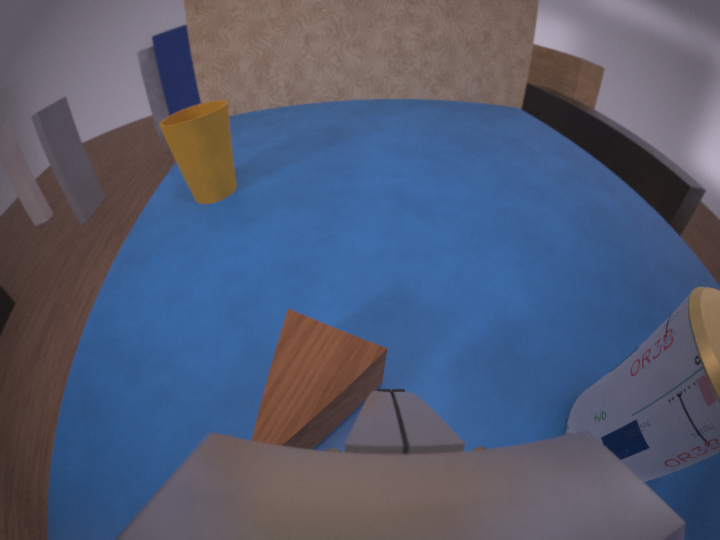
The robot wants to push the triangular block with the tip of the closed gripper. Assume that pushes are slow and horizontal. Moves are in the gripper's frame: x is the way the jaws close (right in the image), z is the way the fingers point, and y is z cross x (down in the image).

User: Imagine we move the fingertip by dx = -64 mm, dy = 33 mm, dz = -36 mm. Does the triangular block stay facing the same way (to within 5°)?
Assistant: Yes.

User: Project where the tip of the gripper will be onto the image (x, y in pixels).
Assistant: [230, 492]
